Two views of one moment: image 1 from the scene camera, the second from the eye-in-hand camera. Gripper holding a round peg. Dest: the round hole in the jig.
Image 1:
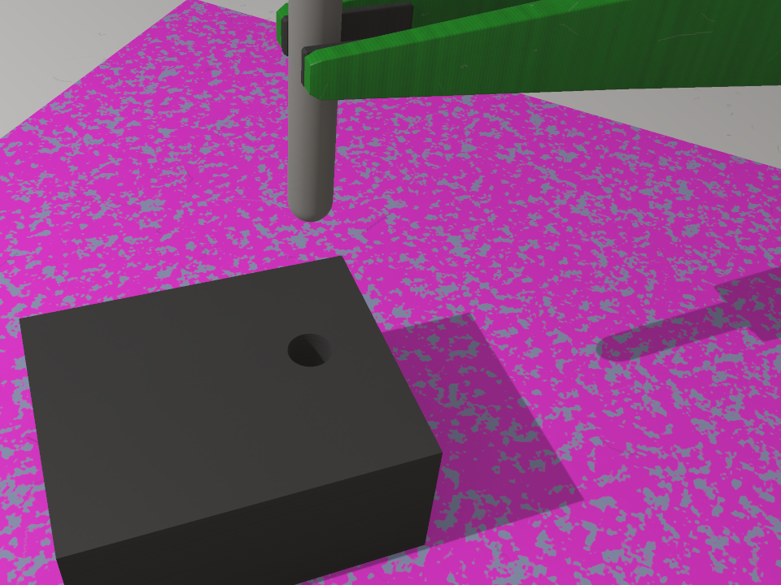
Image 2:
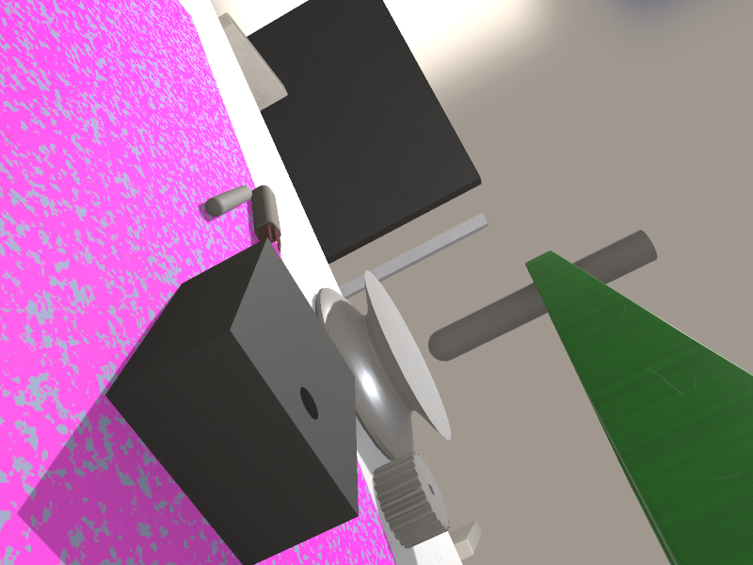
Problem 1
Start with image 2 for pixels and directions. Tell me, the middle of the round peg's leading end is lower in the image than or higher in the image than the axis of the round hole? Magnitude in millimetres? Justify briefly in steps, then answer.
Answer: Tip at (430, 352), round hole at (309, 403)
Gap along the axis ≈ 36.7 mm
Pushed straight in, it lands at (313, 409)
Its miss has a component of 7.4 px down in the image
Scale that way ≈ 3.6 px/mm
Offset = 7.4 / 3.6 = 2.1 mm
Answer: lower, 2.1 mm

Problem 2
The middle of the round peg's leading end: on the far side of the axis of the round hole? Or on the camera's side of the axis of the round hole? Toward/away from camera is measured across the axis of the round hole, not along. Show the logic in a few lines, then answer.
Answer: Image 2: tip at (430, 352), round hole at (309, 403)
Image 1: tip at (309, 216), round hole at (309, 349)
Let g be the gap along the axis, d the offset away from image 2's camera, and s the offset downward in image 2
s ≈ 2.1 mm
In image 2 it looks 35.3 mm out along the axis: 0.95 g + 0.3 d = 35.3
In image 1 it looks -0.8 mm across the axis (right is positive): -0.99 d + 0.14 s = -0.8
Solving: g = 36.8 mm, d = 1.1 mm
Answer: far side
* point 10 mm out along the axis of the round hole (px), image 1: (310, 318)
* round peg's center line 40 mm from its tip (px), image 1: (314, 33)
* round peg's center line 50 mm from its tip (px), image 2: (599, 268)
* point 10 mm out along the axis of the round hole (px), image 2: (340, 387)
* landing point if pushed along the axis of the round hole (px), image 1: (306, 342)
